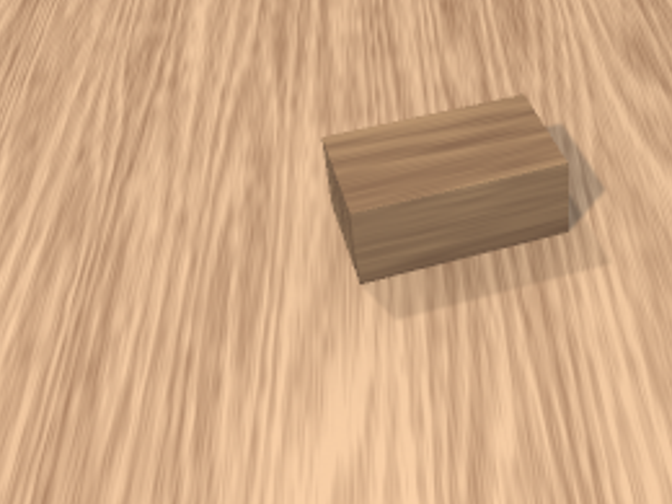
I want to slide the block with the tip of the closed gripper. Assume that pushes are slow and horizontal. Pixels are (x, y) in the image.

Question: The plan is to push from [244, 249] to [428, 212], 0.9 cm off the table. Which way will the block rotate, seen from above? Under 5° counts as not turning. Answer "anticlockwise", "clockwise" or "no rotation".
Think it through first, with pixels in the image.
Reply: In the image, it goes mostly right.
The center of mass is at [446, 184]. Projected to the push's height, it's at [445, 178].
The push's line passes below the center of mass.
Pushing right, below the center of mass, turns it counterclockwise.
Answer: anticlockwise
